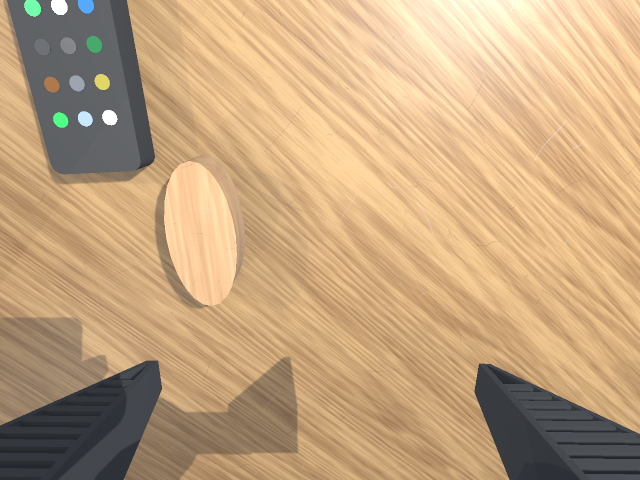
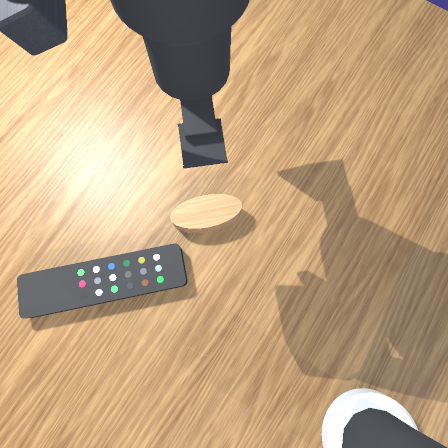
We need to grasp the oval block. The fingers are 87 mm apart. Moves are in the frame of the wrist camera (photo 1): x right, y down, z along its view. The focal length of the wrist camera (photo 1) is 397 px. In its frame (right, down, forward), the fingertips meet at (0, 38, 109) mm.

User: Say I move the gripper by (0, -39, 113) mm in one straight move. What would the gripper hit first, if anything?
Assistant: The oval block
